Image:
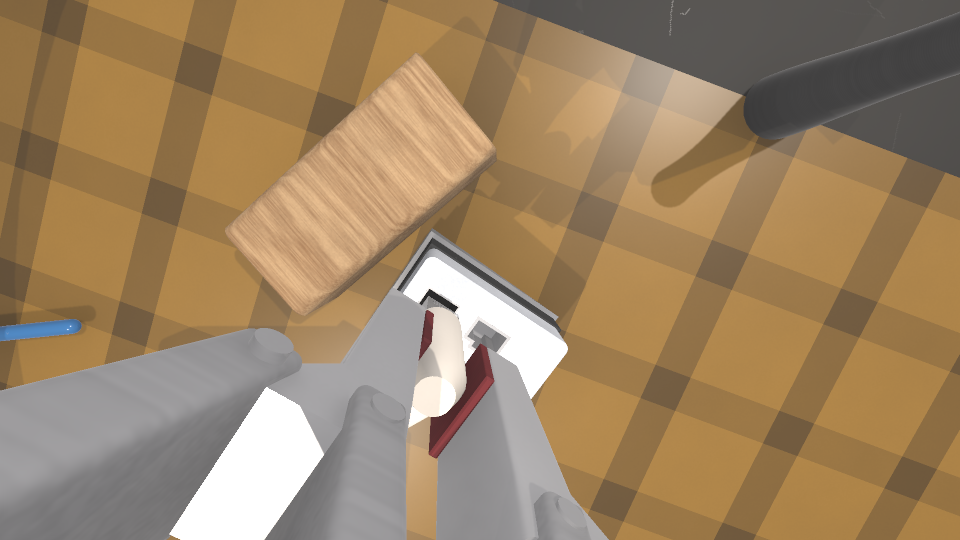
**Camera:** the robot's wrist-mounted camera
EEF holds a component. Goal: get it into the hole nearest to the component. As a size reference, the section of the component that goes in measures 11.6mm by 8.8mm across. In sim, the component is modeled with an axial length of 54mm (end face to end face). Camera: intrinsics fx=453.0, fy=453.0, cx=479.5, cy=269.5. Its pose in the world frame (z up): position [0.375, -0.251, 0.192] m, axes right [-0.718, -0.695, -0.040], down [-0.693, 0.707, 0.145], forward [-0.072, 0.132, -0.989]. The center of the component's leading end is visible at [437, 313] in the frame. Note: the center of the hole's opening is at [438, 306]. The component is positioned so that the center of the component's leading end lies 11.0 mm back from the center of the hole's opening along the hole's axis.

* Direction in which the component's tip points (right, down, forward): [-0.07, -0.22, 0.97]
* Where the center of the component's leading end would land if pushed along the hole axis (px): [438, 303]
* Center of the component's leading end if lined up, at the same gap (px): [437, 316]

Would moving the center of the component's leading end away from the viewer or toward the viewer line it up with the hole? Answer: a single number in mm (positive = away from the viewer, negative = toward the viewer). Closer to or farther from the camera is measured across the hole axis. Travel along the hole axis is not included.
1

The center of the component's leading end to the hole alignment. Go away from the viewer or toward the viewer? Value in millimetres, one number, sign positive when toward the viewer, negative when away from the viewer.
-1

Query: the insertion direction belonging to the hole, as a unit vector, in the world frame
[0.14, 0.02, -0.99]

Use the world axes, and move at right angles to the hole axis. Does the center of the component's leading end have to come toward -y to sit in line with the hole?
No

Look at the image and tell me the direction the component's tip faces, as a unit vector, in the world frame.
[0.14, 0.02, -0.99]
